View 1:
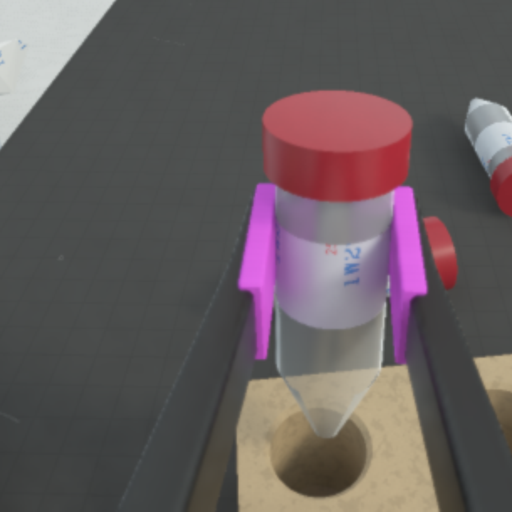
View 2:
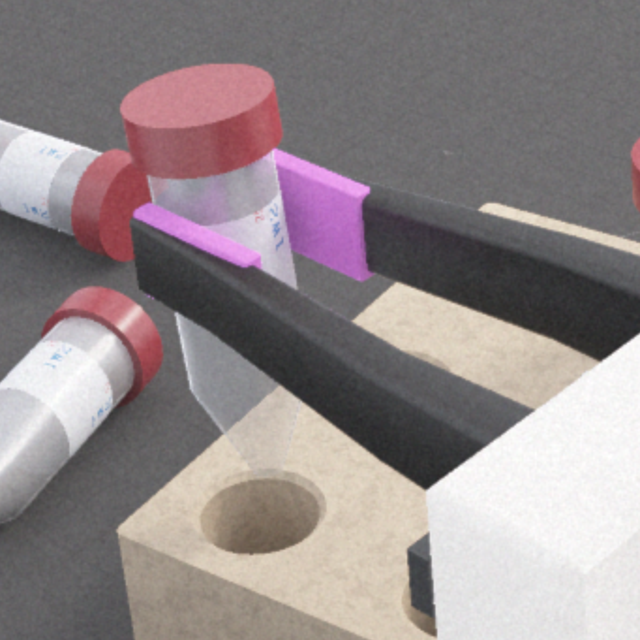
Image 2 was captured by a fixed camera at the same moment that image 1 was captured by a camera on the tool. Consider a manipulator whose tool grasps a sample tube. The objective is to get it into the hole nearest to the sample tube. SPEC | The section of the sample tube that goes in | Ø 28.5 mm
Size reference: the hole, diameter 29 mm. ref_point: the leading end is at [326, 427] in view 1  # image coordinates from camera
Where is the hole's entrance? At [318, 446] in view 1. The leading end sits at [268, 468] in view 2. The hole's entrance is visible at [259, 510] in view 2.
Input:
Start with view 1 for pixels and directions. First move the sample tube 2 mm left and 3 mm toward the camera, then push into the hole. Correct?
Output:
Not yet. That move goes the wrong way. Tilt the sample tube's top 6 deg toward the camera, pivoting on its leading end. Shift the sample tube 2 mm left and 3 mm away from the camera. Then guide it straight in.
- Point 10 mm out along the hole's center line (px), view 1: [318, 424]
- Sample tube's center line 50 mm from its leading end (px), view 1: [331, 284]
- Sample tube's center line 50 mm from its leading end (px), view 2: [232, 282]
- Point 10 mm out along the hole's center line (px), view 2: [255, 477]
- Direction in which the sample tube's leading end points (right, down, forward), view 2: [0.17, 0.91, 0.39]
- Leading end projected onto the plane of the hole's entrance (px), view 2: [273, 510]
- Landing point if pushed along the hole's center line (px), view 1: [325, 454]
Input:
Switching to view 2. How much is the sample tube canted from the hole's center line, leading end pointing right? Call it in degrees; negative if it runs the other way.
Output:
4
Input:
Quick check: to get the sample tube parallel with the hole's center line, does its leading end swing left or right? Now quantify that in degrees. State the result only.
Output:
Left, 4 deg
